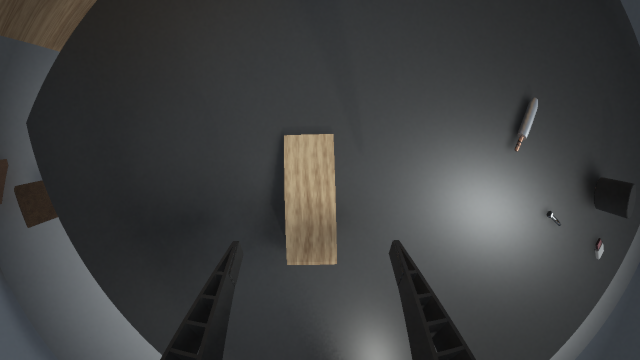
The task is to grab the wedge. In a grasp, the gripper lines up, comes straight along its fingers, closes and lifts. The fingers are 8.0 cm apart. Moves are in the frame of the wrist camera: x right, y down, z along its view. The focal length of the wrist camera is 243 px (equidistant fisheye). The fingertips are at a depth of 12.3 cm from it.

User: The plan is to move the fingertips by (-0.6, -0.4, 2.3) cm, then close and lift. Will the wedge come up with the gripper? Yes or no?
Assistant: Yes

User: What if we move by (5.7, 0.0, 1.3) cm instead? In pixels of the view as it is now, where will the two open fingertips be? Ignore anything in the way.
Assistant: (346, 243) and (465, 234)

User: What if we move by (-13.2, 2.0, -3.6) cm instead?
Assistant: (59, 264) and (133, 291)
